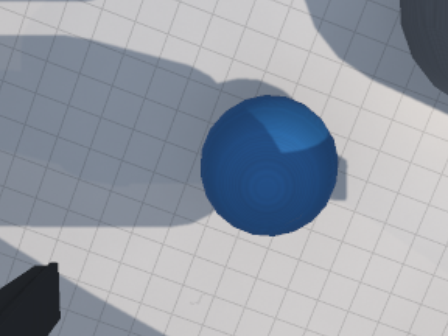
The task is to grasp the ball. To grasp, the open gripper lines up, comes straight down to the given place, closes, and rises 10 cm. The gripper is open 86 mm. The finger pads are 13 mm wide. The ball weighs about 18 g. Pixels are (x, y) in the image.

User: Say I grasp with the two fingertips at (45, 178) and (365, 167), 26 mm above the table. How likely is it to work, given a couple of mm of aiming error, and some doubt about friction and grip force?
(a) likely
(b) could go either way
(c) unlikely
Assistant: b
